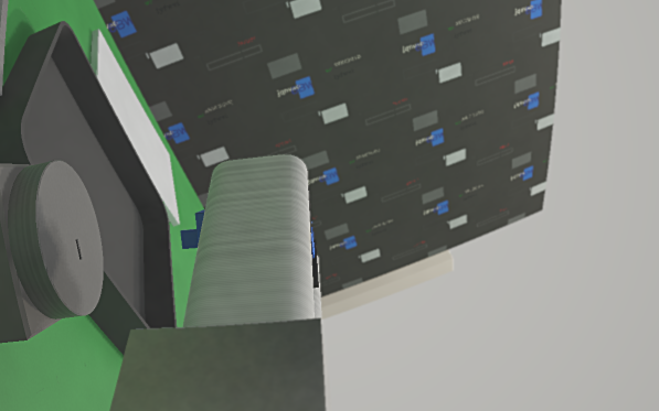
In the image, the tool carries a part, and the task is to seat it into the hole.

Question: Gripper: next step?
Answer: Tilt the part's tail end 5° up in the image and 3° farther from the camera, pivoting on its tip. Move the part 2.2 mm up in the image. Then slide it straight in.
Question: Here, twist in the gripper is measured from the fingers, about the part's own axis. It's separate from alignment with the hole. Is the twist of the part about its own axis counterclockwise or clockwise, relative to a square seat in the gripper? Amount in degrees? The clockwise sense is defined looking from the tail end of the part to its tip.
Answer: Hard to tell from this view: somewhere between 51° clockwise and 23° clockwise. I'd look again from closer, or from another side.
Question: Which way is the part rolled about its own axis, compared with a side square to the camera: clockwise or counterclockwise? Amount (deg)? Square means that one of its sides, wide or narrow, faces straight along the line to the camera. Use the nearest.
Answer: Hard to tell from this view: probably between 18° clockwise and 10° counterclockwise. A closer look or another angle would help.
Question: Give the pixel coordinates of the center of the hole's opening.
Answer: (78, 249)
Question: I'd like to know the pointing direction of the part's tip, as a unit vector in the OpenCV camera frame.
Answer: [-0.99, 0.11, 0.09]
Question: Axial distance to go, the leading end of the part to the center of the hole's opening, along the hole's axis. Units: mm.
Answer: 28.3 mm
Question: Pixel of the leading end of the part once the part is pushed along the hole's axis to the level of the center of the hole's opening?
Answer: (80, 257)
